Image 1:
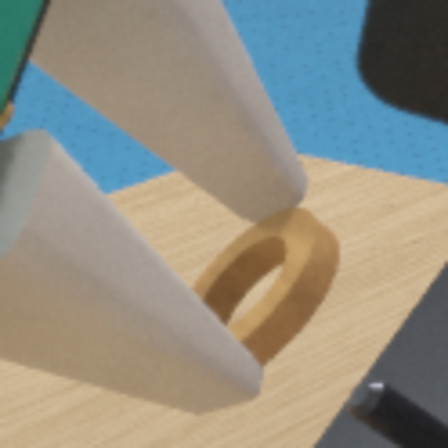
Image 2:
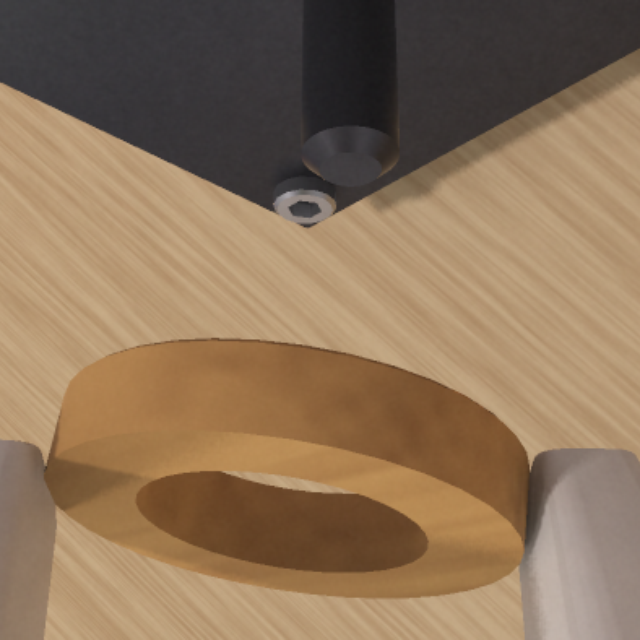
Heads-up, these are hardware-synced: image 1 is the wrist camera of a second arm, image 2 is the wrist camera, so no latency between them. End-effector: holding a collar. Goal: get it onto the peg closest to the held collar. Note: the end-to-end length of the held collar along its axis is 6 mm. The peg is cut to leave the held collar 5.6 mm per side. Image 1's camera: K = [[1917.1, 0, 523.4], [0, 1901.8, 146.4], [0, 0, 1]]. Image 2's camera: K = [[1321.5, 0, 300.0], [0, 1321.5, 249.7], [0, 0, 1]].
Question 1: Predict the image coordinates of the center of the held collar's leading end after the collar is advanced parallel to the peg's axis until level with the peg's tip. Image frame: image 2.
(298, 168)
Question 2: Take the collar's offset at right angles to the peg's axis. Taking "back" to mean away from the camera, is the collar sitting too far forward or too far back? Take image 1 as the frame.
too far back
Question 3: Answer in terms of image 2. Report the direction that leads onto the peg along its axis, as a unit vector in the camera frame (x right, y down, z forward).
[0.01, -0.87, 0.49]
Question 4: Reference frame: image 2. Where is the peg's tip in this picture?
(350, 169)
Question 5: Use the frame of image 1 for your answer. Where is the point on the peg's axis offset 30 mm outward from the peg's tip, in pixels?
(217, 297)
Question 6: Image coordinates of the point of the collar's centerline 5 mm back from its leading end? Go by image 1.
(244, 287)
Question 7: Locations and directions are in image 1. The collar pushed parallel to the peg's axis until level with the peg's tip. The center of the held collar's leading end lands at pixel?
(363, 373)
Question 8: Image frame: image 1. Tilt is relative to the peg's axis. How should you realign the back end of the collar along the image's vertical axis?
Tilt it down
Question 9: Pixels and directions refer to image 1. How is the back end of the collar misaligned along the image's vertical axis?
Tilted up
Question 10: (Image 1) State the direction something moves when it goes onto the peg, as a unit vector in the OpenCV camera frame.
[0.65, 0.54, 0.53]
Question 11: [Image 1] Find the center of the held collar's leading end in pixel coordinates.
(267, 307)
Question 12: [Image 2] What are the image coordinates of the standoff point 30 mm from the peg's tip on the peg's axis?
(354, 582)
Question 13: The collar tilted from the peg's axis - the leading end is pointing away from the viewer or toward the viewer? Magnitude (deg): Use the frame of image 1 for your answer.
toward, 5.1°
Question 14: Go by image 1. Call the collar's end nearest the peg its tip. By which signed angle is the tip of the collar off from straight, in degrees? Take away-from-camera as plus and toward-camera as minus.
-5.1°
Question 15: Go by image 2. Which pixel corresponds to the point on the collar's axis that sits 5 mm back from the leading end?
(282, 516)
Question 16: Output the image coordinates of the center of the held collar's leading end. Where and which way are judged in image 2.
(294, 441)
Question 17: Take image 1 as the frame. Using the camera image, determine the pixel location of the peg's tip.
(359, 393)
